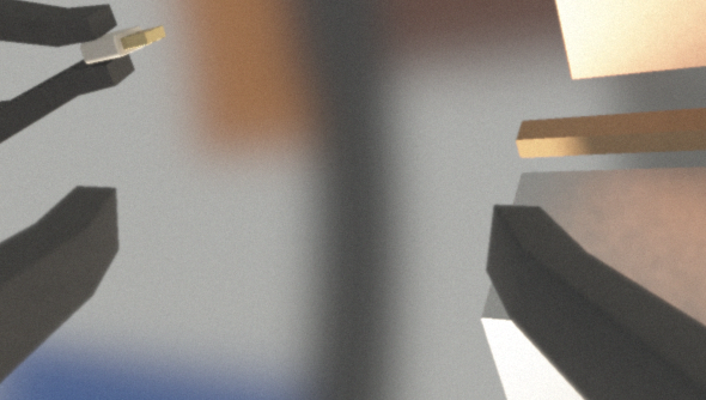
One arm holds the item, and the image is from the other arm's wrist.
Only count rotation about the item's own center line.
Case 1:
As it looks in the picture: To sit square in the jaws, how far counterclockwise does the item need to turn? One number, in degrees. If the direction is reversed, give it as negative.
9

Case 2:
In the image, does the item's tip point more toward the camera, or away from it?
Toward

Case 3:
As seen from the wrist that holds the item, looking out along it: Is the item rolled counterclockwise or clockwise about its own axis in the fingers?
Counterclockwise
